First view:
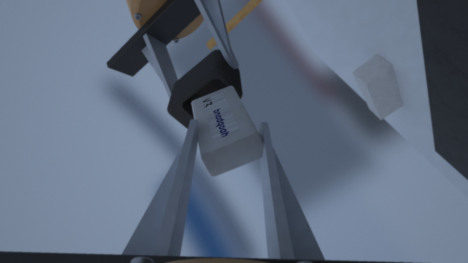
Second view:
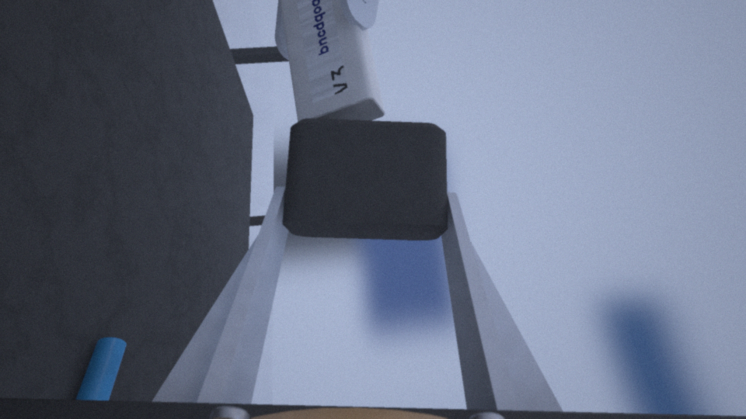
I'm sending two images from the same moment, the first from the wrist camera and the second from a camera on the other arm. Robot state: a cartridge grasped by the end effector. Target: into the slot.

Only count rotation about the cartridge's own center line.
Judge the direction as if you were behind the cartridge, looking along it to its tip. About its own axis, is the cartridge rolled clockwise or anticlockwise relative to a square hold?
anticlockwise
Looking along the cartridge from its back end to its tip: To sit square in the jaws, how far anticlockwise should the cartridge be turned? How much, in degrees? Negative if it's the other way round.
-20
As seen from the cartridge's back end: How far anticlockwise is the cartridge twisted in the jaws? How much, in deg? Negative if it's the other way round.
20
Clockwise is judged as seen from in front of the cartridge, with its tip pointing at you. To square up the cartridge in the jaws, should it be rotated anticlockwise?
yes
